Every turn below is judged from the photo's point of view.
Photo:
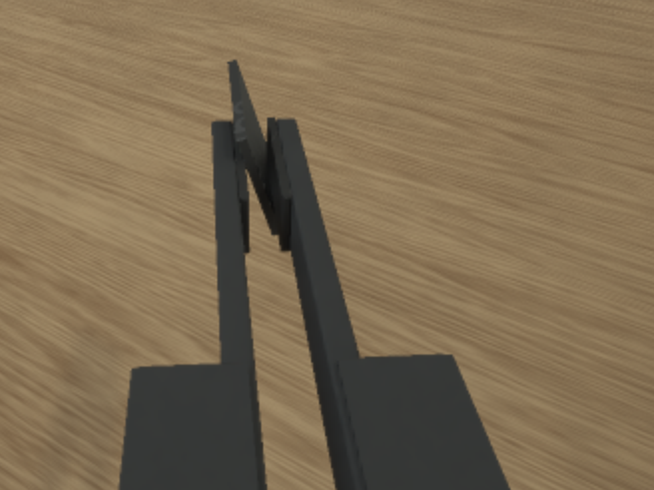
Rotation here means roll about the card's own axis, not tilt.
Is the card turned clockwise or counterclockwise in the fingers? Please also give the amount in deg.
17° counterclockwise
